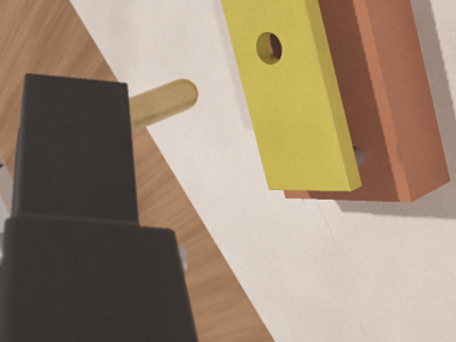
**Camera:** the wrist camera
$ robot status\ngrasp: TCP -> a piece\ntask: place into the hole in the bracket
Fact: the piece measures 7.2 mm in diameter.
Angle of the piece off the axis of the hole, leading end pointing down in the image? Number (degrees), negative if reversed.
-3

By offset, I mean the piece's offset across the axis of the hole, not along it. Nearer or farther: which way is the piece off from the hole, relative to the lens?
Nearer

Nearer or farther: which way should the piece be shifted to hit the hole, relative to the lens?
Farther

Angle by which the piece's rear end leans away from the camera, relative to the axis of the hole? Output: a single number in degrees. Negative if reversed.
5

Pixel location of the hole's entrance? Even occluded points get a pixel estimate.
(268, 48)

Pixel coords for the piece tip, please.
(194, 89)

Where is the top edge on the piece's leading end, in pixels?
(191, 82)

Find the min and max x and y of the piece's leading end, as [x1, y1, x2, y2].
[189, 82, 199, 96]

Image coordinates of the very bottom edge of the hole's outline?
(273, 64)

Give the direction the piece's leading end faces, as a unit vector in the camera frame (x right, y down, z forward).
[0.86, -0.34, 0.39]

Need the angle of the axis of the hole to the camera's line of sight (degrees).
43°

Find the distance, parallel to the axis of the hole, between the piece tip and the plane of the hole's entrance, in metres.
0.035 m

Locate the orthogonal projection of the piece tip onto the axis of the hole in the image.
(165, 80)

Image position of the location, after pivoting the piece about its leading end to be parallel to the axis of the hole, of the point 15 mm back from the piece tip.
(141, 107)

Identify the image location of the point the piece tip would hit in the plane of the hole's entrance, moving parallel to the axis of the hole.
(299, 55)
